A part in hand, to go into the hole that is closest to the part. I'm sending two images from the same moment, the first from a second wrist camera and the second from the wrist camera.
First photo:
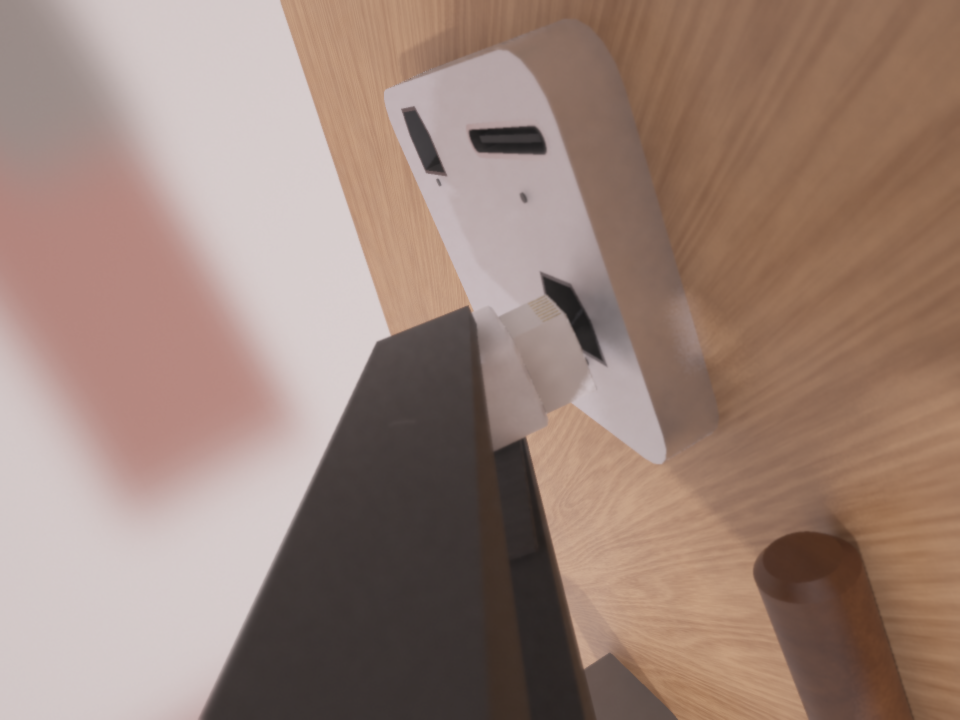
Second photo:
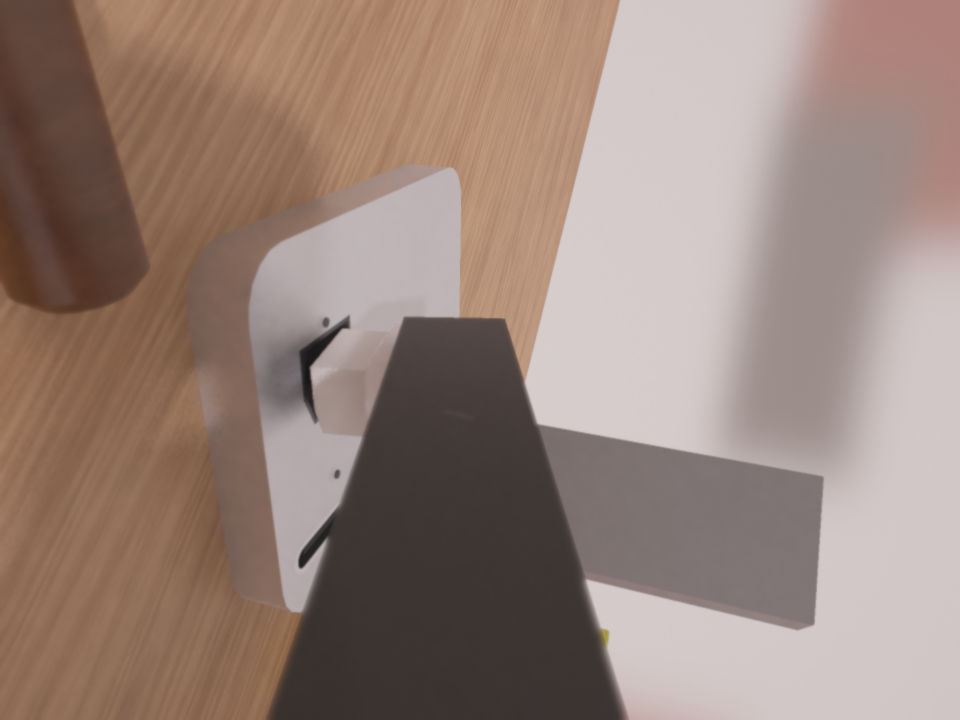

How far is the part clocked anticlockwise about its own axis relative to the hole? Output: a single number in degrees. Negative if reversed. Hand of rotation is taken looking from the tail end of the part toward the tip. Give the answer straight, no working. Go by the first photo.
0
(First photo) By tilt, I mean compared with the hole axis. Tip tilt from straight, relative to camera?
9° toward the camera.
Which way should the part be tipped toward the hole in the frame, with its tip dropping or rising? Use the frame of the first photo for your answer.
rising
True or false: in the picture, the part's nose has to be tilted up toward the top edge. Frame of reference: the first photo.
True
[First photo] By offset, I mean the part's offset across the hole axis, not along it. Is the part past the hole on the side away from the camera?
No
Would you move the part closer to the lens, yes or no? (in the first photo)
No
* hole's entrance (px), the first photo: (569, 316)
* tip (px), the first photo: (569, 337)
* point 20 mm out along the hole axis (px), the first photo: (478, 366)
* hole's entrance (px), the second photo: (328, 371)
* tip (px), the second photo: (329, 382)
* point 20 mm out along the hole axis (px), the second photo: (424, 387)
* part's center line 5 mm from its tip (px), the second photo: (356, 384)
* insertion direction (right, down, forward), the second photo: [-0.95, -0.16, 0.26]
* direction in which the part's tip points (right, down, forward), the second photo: [-0.99, -0.07, 0.11]
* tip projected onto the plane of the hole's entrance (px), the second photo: (312, 379)
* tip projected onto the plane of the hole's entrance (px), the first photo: (586, 328)
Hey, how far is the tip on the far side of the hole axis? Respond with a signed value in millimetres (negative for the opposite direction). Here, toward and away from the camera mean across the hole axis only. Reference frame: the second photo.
-6
